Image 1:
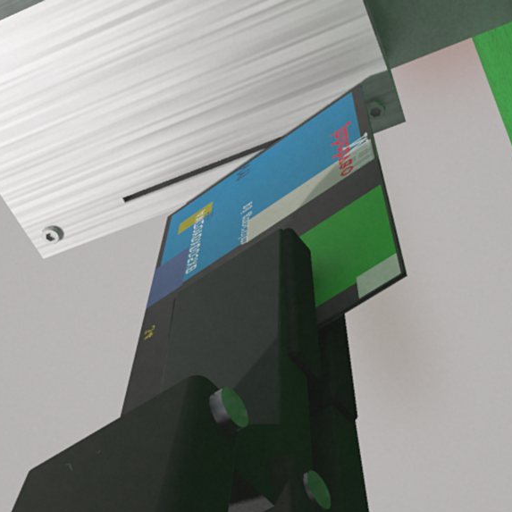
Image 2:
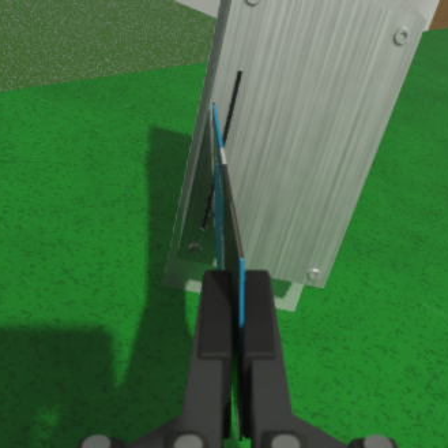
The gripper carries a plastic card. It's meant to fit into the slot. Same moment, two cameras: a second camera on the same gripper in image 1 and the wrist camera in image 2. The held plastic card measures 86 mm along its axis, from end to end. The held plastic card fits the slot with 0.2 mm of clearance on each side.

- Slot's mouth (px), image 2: [220, 156]
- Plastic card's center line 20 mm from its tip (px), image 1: [259, 189]
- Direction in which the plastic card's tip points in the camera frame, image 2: [-0.09, -0.63, 0.77]
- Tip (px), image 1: [260, 153]
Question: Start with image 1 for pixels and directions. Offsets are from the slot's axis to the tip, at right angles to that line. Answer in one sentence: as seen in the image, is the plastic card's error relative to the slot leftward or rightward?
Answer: Its error is rightward.
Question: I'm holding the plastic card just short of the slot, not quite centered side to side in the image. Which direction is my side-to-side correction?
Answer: Leftward.
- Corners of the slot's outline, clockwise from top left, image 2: [237, 74], [241, 75], [205, 227], [201, 226]
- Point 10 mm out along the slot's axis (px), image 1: [227, 181]
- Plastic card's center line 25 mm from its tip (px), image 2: [221, 223]
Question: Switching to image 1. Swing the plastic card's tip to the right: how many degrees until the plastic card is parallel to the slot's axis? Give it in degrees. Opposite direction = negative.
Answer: -1
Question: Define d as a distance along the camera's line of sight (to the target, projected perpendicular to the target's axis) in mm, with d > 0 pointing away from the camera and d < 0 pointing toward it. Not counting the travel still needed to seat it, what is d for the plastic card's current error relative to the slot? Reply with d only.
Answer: -4
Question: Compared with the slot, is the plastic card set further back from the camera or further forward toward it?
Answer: Further forward
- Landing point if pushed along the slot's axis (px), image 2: [215, 180]
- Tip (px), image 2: [215, 184]
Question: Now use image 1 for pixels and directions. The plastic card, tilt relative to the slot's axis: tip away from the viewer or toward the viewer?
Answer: Away
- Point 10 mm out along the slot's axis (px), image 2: [219, 168]
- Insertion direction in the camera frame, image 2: [0.00, -0.60, 0.80]
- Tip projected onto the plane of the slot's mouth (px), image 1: [260, 146]
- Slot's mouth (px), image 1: [228, 160]
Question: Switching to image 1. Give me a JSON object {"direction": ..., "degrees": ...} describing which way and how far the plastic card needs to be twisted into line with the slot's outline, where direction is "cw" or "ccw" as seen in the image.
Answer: {"direction": "cw", "degrees": 14}
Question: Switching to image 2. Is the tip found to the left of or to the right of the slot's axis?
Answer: Left
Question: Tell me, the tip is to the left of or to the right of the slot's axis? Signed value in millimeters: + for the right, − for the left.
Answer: -1
